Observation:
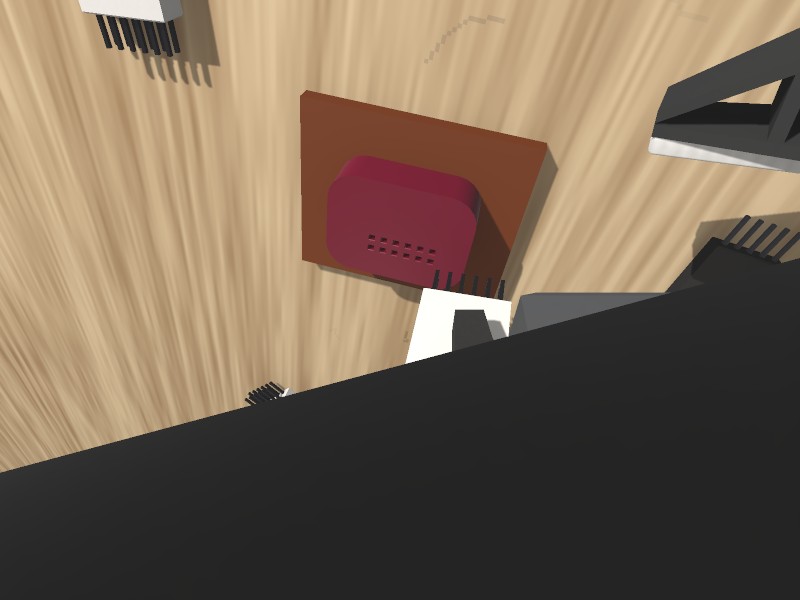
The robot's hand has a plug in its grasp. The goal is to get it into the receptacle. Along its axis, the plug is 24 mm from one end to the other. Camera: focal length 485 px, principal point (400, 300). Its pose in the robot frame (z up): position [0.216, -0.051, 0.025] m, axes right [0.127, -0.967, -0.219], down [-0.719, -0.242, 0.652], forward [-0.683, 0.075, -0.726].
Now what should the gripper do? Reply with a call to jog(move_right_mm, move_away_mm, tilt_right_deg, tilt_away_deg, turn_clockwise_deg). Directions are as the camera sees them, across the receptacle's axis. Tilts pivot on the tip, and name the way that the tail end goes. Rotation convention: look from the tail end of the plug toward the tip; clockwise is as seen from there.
jog(-14.8, 0.2, -2, -9, 6)

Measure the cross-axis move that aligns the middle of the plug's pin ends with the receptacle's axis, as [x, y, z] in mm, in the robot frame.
[0.3, 14.8, 0.0]

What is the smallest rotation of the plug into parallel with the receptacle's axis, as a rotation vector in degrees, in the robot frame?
[-2, 9, 0]

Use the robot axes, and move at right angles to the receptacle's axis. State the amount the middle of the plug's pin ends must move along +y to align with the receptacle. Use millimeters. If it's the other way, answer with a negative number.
14.8
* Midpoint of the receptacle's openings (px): (401, 250)
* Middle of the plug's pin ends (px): (469, 280)
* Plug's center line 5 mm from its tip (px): (466, 299)
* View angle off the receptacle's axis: 37.8 degrees
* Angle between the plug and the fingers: 12.0 degrees
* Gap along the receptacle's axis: 4.0 mm
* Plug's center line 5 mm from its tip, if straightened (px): (466, 296)
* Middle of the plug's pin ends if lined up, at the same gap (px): (396, 261)
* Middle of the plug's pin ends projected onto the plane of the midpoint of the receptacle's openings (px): (471, 268)
